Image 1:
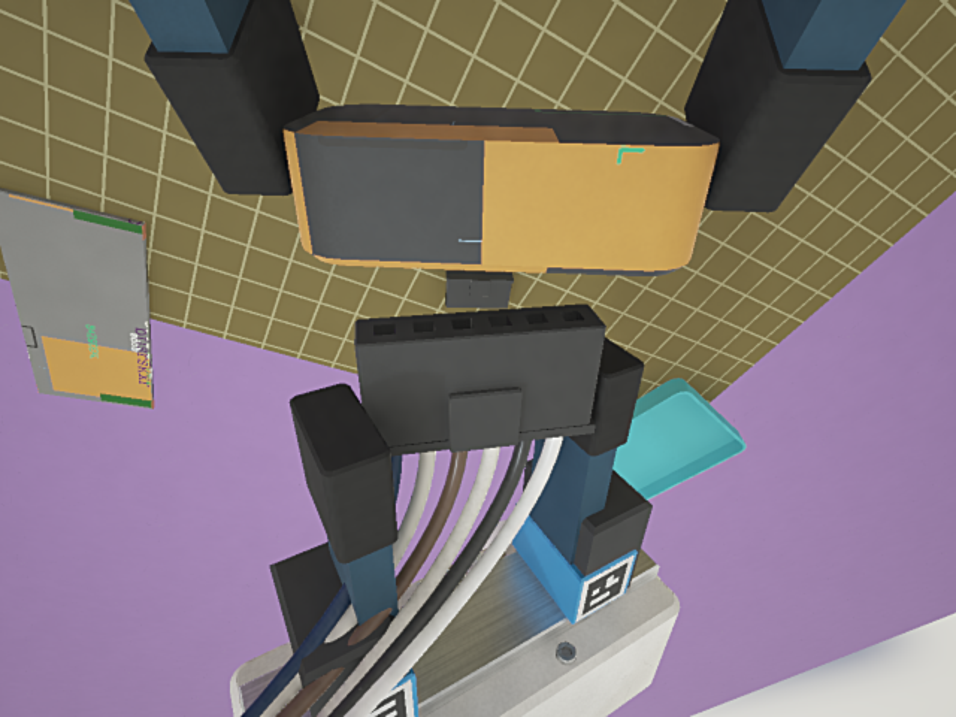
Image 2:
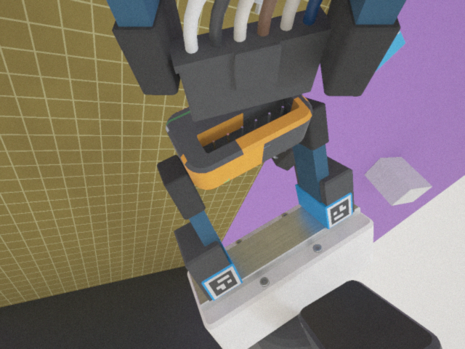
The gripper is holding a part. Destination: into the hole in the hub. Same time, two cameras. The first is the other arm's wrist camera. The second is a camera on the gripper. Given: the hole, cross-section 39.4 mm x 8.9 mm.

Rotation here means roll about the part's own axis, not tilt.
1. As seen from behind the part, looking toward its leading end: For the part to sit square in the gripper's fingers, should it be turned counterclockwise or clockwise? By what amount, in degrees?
Clockwise, 19°

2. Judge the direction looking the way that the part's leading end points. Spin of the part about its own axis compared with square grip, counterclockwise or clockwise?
Counterclockwise

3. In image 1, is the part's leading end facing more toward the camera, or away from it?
Toward
